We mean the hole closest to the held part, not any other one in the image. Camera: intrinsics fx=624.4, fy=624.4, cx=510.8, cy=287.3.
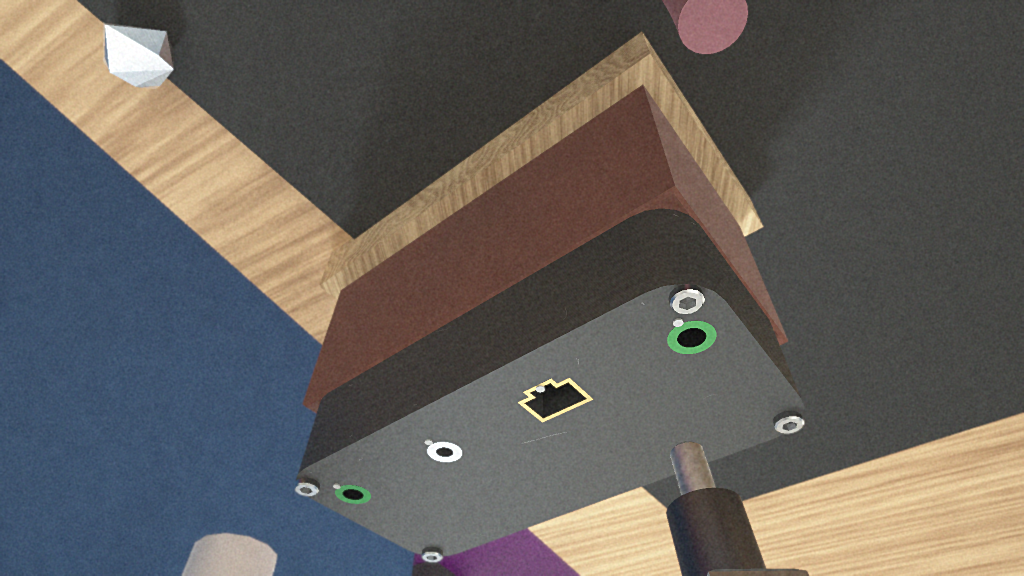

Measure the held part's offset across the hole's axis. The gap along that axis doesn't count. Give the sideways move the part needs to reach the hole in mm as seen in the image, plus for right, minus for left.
+6 mm
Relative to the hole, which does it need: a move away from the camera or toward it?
away
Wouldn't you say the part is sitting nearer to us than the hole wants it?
Yes
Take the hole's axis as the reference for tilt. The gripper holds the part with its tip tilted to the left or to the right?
The tip is tilted to the left.
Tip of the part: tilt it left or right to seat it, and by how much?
Right by 4°
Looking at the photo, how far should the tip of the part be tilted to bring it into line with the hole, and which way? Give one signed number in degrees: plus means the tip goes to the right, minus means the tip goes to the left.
4°
